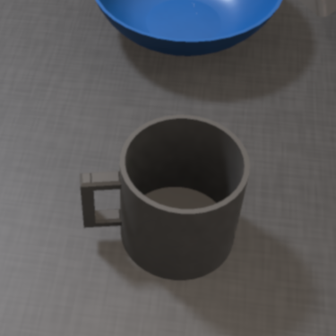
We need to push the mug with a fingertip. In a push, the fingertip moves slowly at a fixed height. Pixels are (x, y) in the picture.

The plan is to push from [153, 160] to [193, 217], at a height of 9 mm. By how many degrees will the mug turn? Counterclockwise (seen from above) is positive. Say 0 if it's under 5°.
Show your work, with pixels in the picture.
In the picture, it goes mostly down.
The center of mass is at [171, 204]. Projected to the push's height, it's at [169, 224].
The push's line passes right of the center of mass.
Pushing down, right of the center of mass, turns it clockwise.
Answer: -19
